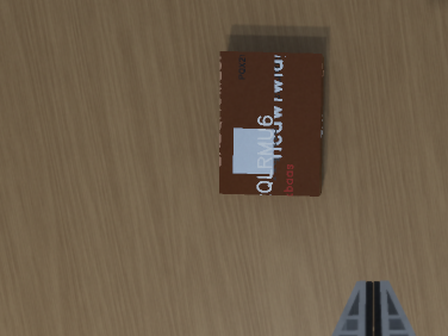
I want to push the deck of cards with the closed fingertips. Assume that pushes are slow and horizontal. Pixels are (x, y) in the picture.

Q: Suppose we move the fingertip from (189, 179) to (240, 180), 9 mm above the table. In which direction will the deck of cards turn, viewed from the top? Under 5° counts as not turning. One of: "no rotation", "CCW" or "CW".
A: CCW
